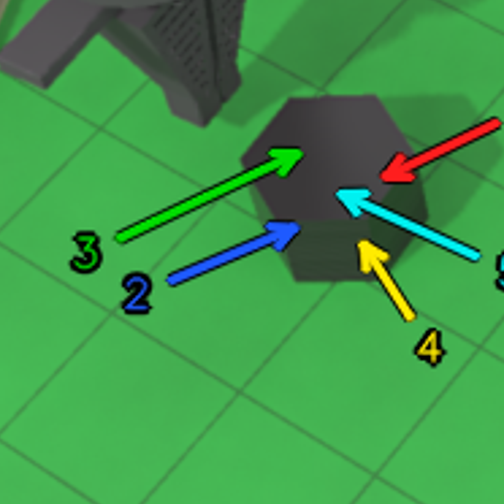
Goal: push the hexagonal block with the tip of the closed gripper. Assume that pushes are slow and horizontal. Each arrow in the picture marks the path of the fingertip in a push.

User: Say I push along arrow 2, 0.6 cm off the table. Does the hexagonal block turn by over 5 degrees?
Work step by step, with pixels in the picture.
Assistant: The push goes from [171, 280] to [293, 228].
In the picture, it goes mostly right.
The center of mass is at [335, 188]. Projected to the push's height, it's at [341, 208].
The push's line passes through the center of mass.
Pushing right, through the center of mass, slides it with almost no turn.
Answer: No.
